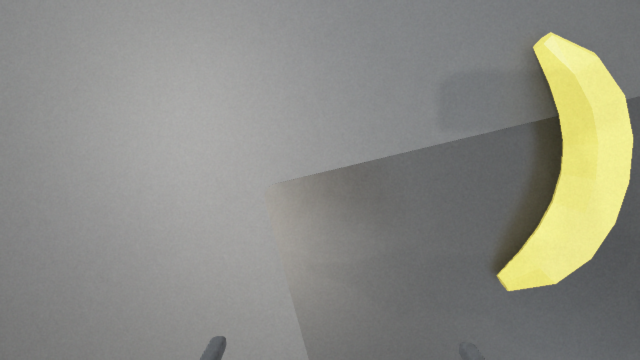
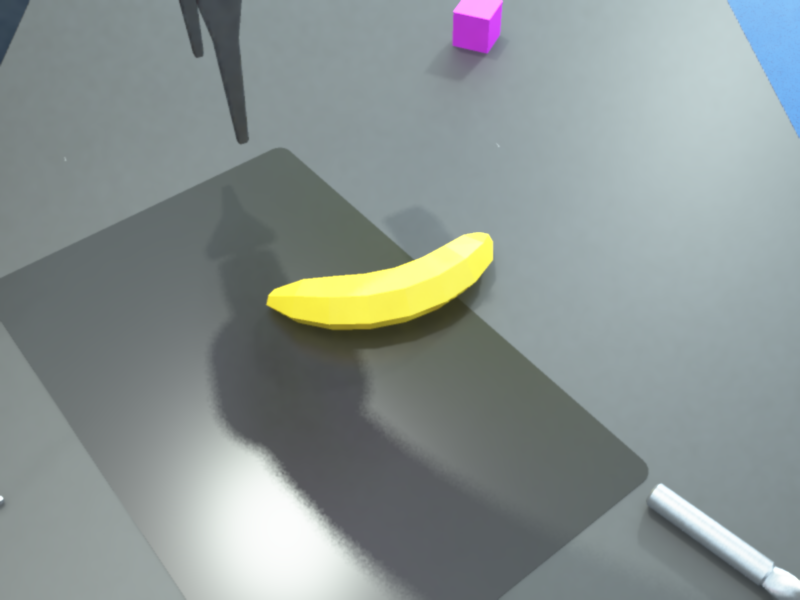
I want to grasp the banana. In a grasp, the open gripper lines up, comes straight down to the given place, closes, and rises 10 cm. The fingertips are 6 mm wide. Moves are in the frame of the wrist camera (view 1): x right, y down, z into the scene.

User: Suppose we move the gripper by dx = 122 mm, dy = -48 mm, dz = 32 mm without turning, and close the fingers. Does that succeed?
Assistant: No
